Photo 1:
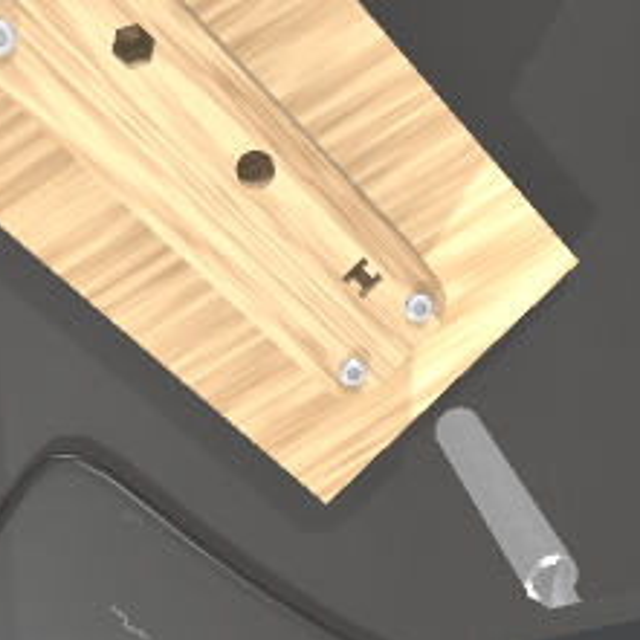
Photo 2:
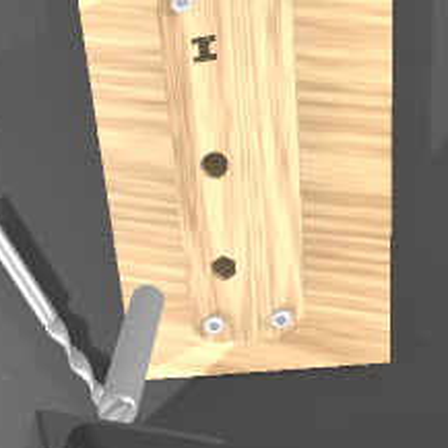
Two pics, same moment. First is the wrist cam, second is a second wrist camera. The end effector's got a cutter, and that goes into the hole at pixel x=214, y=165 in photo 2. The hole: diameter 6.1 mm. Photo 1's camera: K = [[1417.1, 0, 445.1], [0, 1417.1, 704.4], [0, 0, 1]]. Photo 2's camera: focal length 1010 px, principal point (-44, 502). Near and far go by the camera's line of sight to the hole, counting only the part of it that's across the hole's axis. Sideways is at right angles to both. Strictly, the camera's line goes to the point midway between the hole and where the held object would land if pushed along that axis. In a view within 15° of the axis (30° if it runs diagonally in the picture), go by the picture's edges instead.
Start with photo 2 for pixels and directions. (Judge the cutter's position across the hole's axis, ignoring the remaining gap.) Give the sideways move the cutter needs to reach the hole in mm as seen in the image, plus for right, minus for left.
+6 mm
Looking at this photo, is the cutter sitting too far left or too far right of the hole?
It's sitting too far left.
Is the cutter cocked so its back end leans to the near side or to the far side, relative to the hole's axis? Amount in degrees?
0.0 degrees
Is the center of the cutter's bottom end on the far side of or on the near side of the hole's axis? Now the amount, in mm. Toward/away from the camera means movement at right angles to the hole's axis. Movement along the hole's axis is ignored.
near side, 8 mm
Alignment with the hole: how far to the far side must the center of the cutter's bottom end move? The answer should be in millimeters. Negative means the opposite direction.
8
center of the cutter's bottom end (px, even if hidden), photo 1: (456, 426)
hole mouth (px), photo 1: (255, 170)
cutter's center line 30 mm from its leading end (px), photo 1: (540, 560)
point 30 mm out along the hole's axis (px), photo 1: (289, 230)
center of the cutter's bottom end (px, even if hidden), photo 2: (148, 298)
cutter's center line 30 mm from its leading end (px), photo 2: (121, 396)
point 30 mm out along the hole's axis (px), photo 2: (203, 215)
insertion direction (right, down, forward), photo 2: [0.26, -0.59, 0.76]
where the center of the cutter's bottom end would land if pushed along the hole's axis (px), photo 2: (195, 127)
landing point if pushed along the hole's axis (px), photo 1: (310, 196)
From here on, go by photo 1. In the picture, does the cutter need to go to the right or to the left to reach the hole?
It needs to go to the left.
